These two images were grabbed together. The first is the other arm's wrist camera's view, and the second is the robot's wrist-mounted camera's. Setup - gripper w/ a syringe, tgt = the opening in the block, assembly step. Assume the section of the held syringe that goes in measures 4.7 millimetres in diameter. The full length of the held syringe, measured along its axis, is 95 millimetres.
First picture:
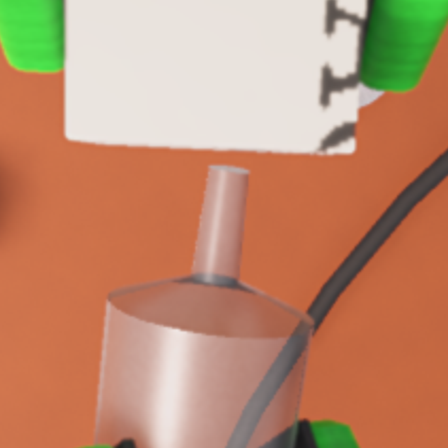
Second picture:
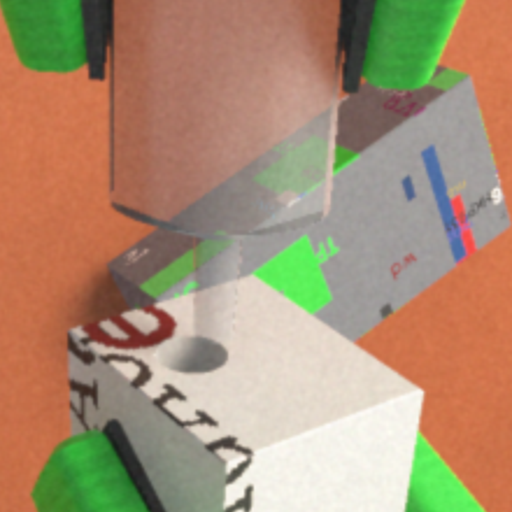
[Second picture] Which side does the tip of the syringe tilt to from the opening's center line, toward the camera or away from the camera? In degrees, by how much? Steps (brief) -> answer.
Tip at (213, 336)
20 mm back along its center line: (222, 129)
If it were straight, that would be at (222, 139)
The difference has a component of 12.7 px away from the camera
At about 4.32 px/mm, that's 12.7 / 4.32 = 2.9 mm
Its tail end leans asin(2.9 / 20) = 8° that way, so its tip points toward the camera
=> toward, 8°
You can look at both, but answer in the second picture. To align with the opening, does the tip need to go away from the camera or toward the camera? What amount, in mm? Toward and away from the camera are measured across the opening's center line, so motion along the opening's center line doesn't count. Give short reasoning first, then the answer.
The second picture: tip at (213, 336), opening at (192, 354)
The first picture: tip at (229, 169), opening at (251, 149)
Let g be the gap along the axis, d the offset away from the second picture's camera, and s the offset to the right in the second picture
s ≈ 2.1 mm
In the second picture it looks 1.8 mm out along the axis: 0.86 g + 0.51 d = 1.8
In the first picture it looks -2.0 mm across the axis (right is positive): -0.61 d - 0.8 s = -2.0
Solving: g = 1.8 mm, d = 0.5 mm
=> toward, 0.5 mm
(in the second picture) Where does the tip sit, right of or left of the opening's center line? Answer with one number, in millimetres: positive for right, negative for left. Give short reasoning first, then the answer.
Tip at (213, 336), opening at (192, 354)
Gap along the axis ≈ 1.8 mm
Pushed straight in, it lands at (213, 352)
Its miss has a component of 21.1 px right
Scale that way ≈ 10.07 px/mm
Offset = 21.1 / 10.07 = 2.1 mm
=> 2.1
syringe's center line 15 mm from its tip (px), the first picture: (209, 324)
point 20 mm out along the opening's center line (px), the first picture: (240, 360)
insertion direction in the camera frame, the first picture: [0.05, -0.95, -0.30]
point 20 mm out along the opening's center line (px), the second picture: (198, 160)
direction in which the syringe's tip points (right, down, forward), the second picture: [-0.05, 0.86, 0.51]
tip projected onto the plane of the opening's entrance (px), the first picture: (230, 148)
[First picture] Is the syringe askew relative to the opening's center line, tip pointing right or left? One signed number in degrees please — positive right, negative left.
5
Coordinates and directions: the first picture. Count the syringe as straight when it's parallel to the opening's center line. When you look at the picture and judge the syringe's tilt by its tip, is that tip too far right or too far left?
The tip is too far right.
